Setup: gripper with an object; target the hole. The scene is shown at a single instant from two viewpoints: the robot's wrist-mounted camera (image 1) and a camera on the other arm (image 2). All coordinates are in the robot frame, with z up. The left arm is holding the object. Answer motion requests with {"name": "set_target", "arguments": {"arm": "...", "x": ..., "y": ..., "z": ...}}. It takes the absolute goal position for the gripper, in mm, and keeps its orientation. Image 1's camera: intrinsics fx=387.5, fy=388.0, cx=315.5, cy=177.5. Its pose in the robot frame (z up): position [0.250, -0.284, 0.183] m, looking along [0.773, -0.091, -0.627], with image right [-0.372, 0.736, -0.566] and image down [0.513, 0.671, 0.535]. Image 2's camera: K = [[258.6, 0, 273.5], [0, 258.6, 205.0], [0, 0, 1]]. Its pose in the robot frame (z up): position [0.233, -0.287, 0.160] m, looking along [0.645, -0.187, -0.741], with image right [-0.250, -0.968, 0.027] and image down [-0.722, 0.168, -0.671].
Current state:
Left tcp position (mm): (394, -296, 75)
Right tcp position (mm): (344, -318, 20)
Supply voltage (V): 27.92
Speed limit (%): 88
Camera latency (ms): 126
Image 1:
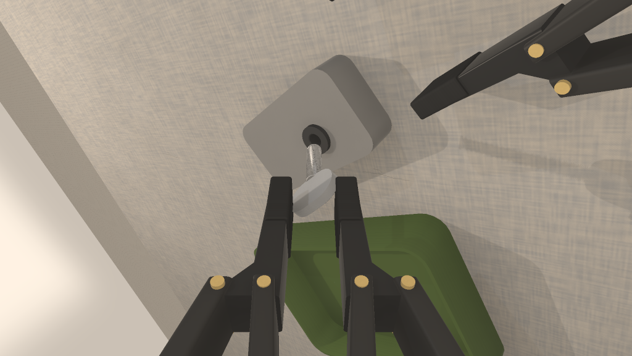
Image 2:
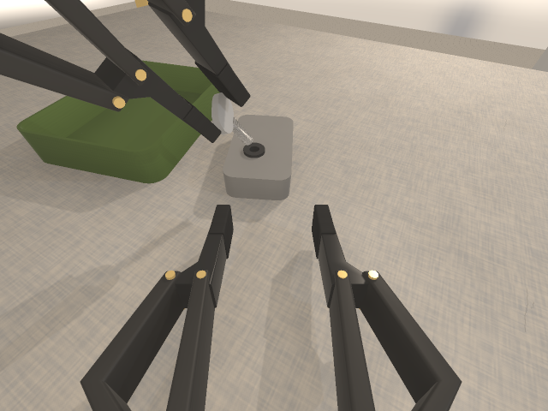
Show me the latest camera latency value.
126 ms

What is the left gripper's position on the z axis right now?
75
